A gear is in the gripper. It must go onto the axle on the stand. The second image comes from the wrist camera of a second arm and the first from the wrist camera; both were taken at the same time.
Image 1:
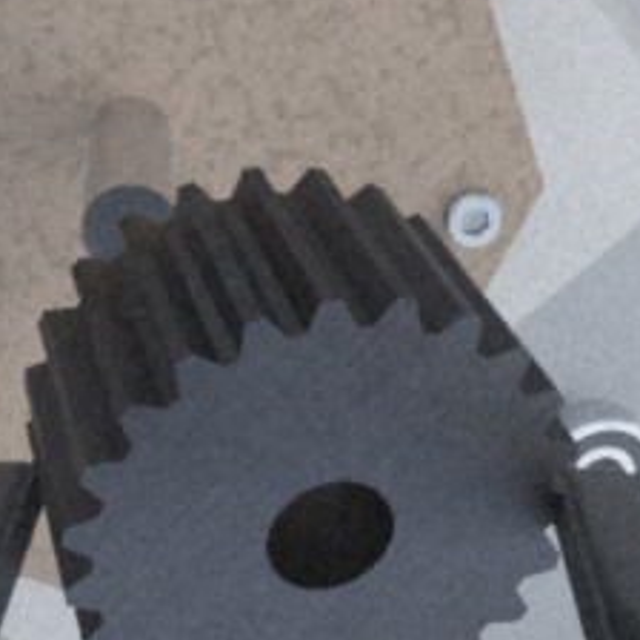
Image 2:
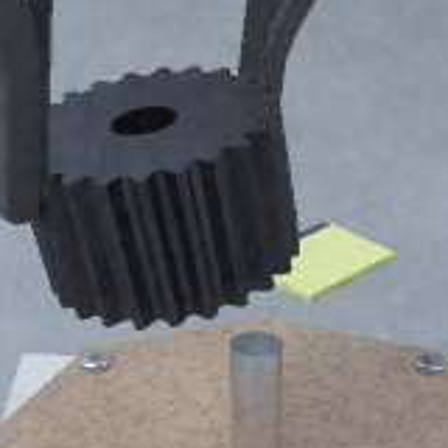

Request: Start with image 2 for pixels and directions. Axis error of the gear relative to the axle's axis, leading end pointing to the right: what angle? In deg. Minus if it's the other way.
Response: 9

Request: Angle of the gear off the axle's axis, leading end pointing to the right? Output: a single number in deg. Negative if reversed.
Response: 9

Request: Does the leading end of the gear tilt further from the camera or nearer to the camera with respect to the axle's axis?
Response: Further

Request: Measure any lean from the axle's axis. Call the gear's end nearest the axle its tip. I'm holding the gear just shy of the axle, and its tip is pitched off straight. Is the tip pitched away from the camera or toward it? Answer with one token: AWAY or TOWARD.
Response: AWAY

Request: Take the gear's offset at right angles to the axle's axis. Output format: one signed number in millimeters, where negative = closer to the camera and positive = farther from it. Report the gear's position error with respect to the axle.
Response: -2.1
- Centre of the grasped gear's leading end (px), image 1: x=257, y=381
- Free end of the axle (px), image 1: x=130, y=231
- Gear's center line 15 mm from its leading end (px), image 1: x=305, y=483
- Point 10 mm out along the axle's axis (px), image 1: x=131, y=277
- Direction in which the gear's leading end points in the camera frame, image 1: [-0.27, -0.52, 0.81]
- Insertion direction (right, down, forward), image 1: [-0.10, -0.48, 0.87]
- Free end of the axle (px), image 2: x=256, y=343
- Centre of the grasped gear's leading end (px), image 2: x=176, y=260
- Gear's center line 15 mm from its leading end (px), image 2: x=154, y=167
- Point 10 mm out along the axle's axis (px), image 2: x=256, y=286
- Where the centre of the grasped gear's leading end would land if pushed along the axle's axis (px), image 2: x=180, y=349
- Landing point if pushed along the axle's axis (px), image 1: x=244, y=303
